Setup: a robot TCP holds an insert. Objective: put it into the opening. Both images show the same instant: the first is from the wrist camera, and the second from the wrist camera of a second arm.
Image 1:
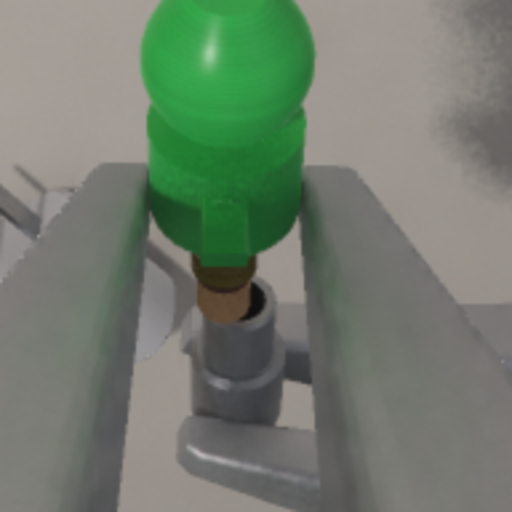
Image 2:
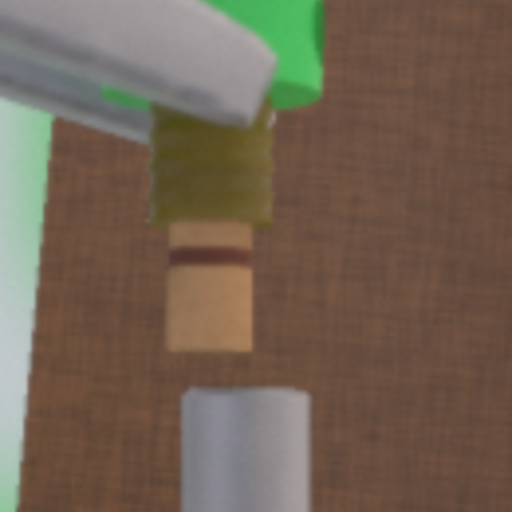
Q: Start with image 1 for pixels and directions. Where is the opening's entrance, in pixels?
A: (239, 299)

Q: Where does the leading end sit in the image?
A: (223, 303)

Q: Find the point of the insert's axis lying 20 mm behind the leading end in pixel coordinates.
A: (225, 190)

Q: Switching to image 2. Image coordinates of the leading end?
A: (209, 352)

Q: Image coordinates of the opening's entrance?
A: (246, 390)

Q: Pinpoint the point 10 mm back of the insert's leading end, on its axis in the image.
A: (210, 211)

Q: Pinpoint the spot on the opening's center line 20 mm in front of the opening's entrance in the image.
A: (247, 106)

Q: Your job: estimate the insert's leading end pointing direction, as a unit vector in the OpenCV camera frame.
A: [-0.01, 0.99, -0.11]

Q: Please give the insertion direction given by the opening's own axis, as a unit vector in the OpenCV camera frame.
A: [-0.01, 0.99, -0.11]

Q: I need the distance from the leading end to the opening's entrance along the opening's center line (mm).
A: 2.8

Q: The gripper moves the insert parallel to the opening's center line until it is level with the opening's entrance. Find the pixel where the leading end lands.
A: (209, 391)

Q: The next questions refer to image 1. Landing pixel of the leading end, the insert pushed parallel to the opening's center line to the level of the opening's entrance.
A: (223, 317)

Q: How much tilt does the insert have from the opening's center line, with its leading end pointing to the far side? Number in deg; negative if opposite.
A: 0

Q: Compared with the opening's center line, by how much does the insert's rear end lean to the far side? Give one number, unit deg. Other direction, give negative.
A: 0

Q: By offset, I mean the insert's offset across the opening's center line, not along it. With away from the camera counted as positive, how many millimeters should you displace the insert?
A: 2.6 mm

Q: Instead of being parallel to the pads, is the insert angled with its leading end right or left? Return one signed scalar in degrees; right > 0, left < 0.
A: 0

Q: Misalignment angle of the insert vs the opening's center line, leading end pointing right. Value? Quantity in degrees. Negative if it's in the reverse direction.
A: 0
